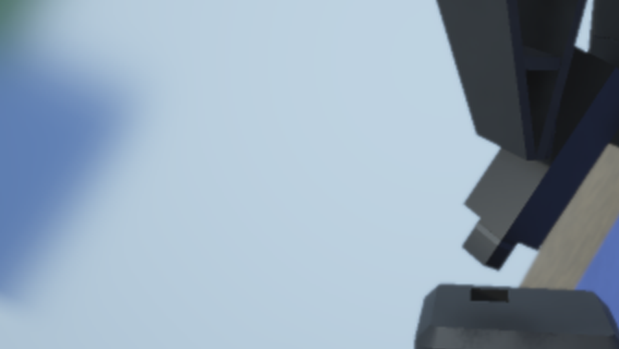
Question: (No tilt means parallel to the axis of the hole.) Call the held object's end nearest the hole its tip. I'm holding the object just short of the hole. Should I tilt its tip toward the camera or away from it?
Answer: Away from the camera.
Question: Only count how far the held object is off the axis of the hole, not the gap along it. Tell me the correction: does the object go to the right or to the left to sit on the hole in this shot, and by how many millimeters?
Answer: To the right, 2 millimeters
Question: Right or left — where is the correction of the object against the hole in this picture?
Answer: Right
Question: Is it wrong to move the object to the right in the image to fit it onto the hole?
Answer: No
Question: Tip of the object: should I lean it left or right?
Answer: Right.
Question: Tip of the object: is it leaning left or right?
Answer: Left.
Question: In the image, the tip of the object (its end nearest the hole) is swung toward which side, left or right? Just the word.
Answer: left
